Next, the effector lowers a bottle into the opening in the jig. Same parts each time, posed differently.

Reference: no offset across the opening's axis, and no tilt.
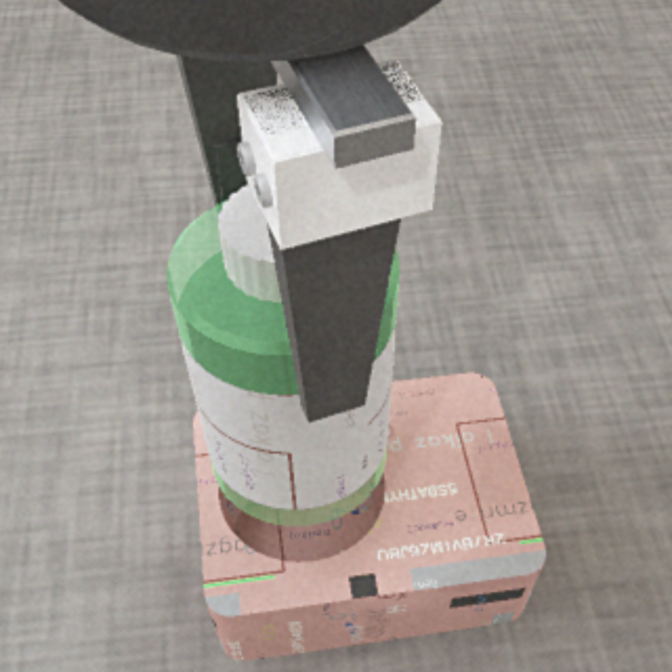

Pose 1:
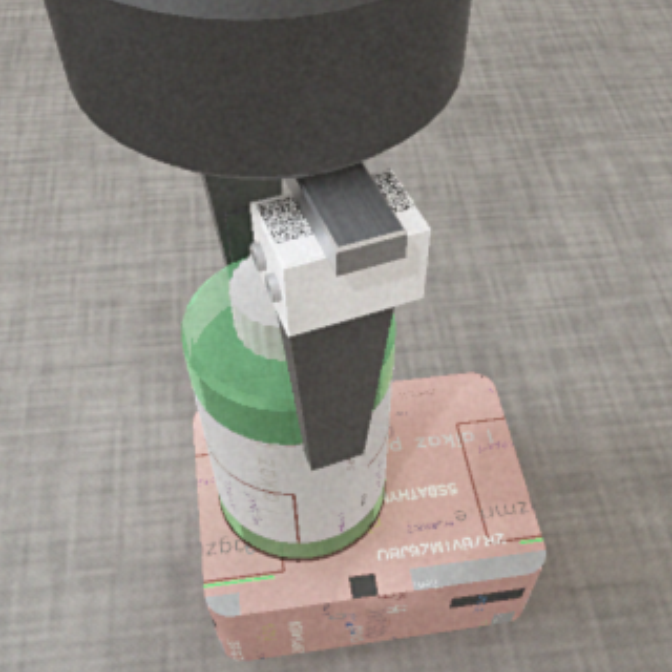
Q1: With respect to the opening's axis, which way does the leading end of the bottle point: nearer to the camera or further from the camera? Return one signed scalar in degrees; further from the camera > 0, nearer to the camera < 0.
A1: 0
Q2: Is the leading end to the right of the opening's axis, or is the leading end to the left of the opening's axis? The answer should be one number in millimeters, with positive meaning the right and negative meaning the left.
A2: 0.1
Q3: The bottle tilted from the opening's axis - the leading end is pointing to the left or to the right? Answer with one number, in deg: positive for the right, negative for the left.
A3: 0
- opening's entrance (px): (302, 487)
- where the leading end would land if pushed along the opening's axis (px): (302, 487)

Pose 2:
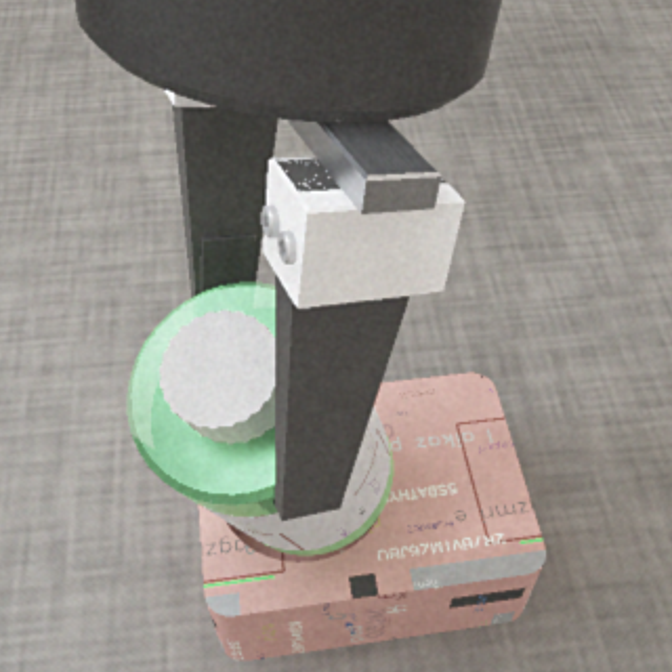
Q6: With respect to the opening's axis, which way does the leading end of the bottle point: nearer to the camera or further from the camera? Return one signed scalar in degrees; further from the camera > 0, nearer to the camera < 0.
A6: 17
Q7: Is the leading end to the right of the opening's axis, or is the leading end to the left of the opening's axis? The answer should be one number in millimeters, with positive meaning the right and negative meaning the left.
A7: 3.0
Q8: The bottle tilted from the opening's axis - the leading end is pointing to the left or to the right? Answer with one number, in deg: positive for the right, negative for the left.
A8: 11
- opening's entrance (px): (302, 487)
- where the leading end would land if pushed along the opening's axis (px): (311, 490)

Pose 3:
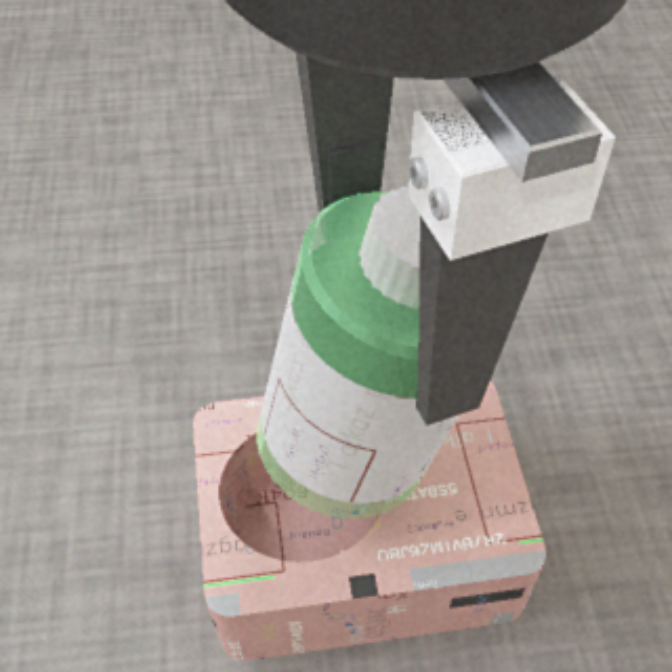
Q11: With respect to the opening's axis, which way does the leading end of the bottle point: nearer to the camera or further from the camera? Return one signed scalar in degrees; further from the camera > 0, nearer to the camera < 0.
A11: 2
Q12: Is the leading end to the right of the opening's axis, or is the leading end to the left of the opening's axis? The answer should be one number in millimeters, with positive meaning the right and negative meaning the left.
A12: 13.3
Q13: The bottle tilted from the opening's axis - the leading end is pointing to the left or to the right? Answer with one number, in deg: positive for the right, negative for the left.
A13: -13
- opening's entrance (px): (302, 487)
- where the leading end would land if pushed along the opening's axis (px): (341, 475)
